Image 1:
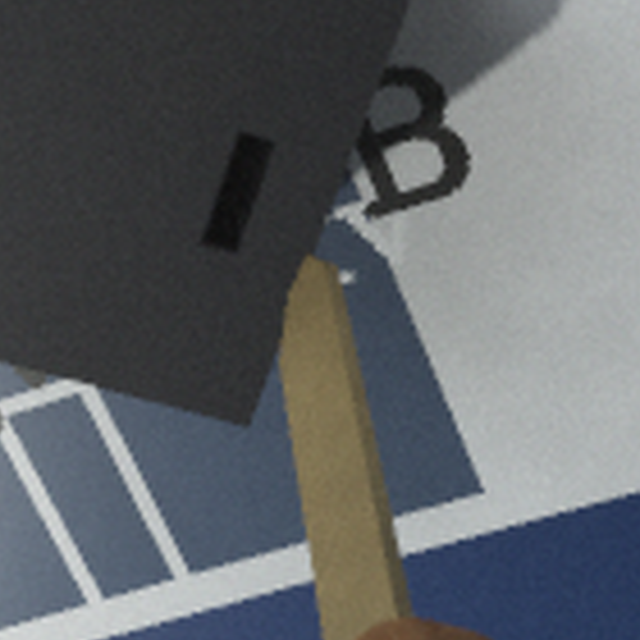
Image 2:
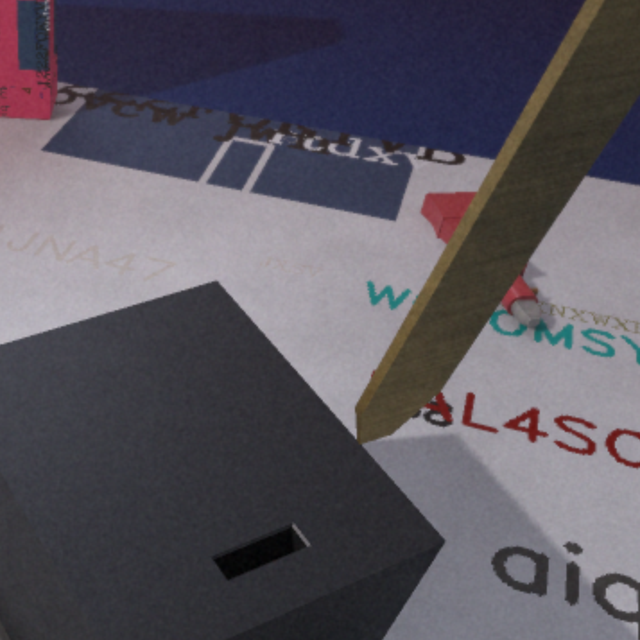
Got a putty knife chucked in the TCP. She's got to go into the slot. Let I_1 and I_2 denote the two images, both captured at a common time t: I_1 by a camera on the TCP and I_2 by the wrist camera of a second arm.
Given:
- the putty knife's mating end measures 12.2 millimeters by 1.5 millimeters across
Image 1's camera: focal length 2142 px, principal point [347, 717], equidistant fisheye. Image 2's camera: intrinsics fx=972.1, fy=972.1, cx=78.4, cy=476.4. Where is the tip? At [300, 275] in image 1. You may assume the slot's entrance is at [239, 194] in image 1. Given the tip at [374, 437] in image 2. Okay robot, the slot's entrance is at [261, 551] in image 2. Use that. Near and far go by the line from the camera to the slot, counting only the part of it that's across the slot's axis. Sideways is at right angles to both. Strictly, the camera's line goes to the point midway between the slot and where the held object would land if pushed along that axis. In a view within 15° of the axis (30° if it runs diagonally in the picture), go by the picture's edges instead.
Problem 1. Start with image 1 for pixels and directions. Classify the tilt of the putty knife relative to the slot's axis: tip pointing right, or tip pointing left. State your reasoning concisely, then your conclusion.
Tip at [300, 275]
50 mm back along its center line: [355, 568]
If it were straight, that would be at [304, 560]
The difference has a component of 51.2 px right
At about 12.01 px/mm, that's 51.2 / 12.01 = 4.3 mm
Its back end leans asin(4.3 / 50) = 5° that way, so its tip points left
Final answer: Left

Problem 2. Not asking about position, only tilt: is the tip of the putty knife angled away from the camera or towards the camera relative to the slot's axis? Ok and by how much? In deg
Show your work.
Tip at [300, 275]
50 mm back along its center line: [355, 568]
If it were straight, that would be at [304, 560]
The difference has a component of 9.1 px away from the camera
At about 9.74 px/mm, that's 9.1 / 9.74 = 0.9 mm
Its back end leans asin(0.9 / 50) = 1° that way, so its tip points towards the camera
Final answer: 1° towards

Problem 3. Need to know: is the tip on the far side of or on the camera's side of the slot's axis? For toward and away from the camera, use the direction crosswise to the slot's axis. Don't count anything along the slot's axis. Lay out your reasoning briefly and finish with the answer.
Image 1: tip at [300, 275], slot at [239, 194]
Image 2: tip at [374, 437], slot at [261, 551]
Let g be the gap along the axis, d the offset away from image 1's camera, and s the offset to the right in image 1
s ≈ 6.8 mm
In image 1 it looks 8.1 mm out along the axis: 0.44 g + 0.9 d - 0.03 s = 8.1
In image 2 it looks 19.2 mm out along the axis: 0.61 g - 0.74 d - 0.3 s = 19.2
Solving: g = 28.9 mm, d = -4.9 mm
Final answer: Camera's side

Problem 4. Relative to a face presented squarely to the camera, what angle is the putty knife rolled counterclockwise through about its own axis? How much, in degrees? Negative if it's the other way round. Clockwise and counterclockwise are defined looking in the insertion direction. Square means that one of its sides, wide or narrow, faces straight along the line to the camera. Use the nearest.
-31
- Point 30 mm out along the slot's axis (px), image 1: [233, 321]
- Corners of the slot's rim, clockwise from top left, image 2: [214, 557], [292, 525], [308, 544], [228, 578]
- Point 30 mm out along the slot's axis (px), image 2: [312, 421]
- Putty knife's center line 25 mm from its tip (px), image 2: [459, 301]
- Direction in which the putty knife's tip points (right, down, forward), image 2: [-0.12, 0.56, 0.82]
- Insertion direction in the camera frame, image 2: [-0.07, 0.62, 0.78]
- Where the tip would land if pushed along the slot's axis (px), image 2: [315, 561]
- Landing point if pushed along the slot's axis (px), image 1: [299, 156]

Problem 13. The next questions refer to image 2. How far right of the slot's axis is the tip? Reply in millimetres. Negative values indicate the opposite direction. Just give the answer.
8.1

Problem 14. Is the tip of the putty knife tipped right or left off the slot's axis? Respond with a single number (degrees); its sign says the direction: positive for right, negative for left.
-4

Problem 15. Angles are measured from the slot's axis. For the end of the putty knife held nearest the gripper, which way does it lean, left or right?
right
